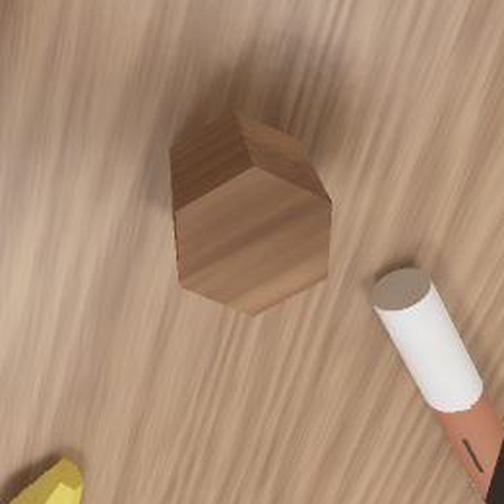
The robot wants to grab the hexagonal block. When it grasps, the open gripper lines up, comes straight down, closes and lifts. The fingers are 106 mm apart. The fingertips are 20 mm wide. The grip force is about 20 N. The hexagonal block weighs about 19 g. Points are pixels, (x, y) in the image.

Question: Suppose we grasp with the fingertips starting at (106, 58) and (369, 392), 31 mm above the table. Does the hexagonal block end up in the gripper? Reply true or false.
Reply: true
